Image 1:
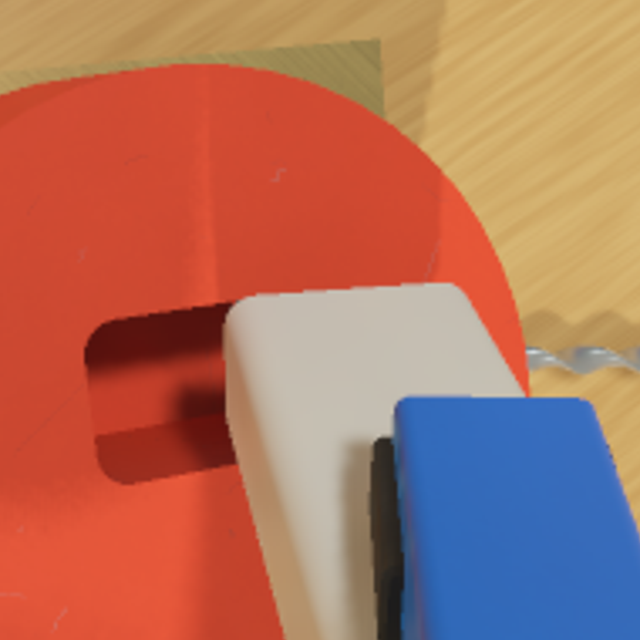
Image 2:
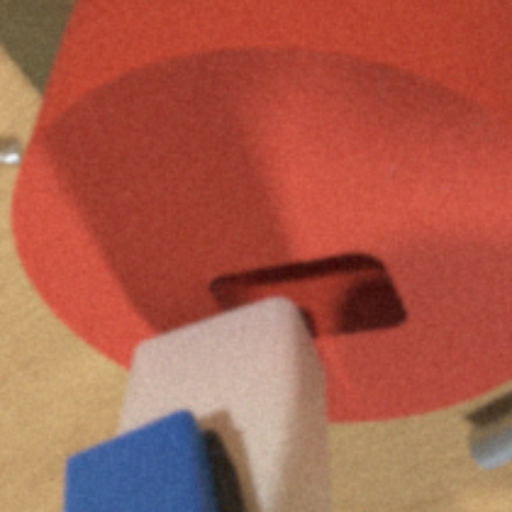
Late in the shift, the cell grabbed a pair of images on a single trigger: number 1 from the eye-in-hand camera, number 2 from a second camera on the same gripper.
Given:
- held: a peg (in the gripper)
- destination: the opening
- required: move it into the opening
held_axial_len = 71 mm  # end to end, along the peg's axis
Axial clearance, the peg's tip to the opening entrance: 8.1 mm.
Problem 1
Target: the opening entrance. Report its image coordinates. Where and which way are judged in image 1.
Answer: (209, 388)
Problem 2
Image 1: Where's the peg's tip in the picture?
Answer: (346, 361)
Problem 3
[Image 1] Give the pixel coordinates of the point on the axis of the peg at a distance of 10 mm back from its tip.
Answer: (366, 410)
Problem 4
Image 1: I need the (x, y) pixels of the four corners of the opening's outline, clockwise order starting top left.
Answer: (79, 324), (315, 288), (328, 446), (100, 490)
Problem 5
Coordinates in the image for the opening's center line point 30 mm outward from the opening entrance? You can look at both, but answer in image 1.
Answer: (329, 438)
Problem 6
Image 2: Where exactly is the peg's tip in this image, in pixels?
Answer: (229, 366)
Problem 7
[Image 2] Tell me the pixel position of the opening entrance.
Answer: (308, 301)
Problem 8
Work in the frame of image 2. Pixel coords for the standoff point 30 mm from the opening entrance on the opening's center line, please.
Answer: (286, 485)
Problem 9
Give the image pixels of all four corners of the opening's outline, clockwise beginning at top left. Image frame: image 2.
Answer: (200, 278), (376, 248), (414, 325), (249, 348)
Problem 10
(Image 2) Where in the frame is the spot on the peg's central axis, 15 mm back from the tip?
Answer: (224, 425)
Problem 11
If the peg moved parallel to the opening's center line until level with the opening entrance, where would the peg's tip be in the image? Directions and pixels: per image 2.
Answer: (236, 322)
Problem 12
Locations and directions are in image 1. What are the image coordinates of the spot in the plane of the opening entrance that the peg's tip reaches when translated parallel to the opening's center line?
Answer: (313, 351)
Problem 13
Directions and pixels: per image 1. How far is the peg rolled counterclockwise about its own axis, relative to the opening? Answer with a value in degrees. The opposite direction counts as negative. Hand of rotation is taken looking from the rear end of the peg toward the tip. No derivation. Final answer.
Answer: 0
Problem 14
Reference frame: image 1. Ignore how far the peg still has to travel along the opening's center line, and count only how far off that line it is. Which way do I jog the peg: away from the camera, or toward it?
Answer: toward
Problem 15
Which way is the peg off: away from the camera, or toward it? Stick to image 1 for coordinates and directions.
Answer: away
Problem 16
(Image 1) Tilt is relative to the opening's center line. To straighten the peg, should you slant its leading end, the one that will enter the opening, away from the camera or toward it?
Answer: toward
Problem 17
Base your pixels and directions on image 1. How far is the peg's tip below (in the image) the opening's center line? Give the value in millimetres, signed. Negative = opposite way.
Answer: -7.6
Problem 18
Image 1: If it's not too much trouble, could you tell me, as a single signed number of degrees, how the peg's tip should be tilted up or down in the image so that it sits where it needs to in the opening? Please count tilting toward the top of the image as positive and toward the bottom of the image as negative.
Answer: -24°
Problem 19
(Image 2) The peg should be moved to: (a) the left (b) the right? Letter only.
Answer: b
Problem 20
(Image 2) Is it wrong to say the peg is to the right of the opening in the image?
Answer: Yes
